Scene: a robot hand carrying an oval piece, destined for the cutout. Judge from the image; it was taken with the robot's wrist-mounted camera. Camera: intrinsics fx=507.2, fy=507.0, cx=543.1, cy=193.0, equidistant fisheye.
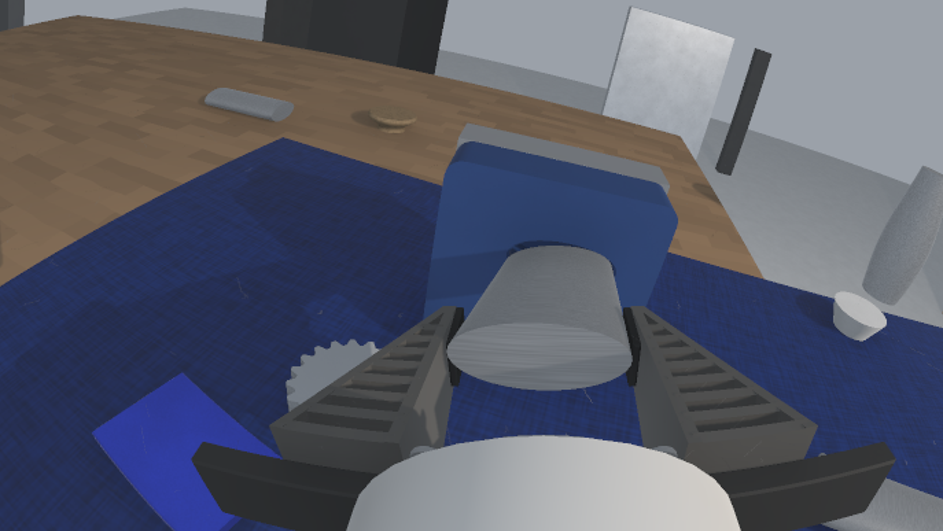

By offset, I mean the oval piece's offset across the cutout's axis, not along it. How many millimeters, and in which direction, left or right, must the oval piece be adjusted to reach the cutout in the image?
1.7 mm, right
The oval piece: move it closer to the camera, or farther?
Farther
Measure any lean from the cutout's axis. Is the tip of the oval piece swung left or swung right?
It's swung right.
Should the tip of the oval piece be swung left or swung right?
It should be swung left.
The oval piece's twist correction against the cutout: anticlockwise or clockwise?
The twist correction is clockwise.
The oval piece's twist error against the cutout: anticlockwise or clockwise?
The twist error is anticlockwise.
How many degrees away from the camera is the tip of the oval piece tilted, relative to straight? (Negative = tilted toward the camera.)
18°
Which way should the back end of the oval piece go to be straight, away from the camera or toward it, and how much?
Away from the camera, 18 degrees.
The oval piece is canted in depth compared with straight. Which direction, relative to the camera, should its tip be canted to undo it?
Toward the camera
